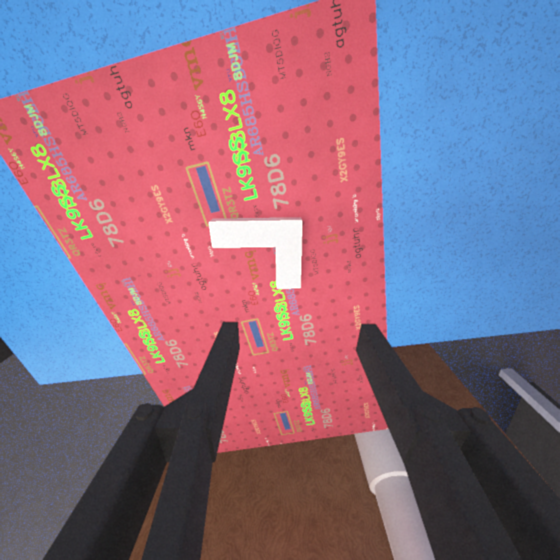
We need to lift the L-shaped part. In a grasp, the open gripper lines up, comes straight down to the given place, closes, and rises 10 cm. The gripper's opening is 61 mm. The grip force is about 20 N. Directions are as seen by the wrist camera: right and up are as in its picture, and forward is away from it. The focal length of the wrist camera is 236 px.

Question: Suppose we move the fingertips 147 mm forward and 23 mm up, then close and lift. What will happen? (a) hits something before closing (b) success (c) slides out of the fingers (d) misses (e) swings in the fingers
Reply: b

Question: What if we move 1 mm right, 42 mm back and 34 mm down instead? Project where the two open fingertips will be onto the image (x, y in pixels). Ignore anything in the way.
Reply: [221, 470] and [404, 471]

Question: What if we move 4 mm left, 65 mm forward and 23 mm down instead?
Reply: [248, 346] and [325, 347]

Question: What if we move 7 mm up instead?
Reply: [239, 322] and [358, 324]

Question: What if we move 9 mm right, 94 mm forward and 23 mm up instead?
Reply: [267, 286] and [334, 287]

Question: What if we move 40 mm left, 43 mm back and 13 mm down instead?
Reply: [95, 407] and [281, 409]

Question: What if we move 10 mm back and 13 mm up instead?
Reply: [235, 313] and [364, 315]

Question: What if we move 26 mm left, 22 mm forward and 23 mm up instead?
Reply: [202, 288] and [303, 290]

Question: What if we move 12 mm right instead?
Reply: [261, 335] and [380, 337]
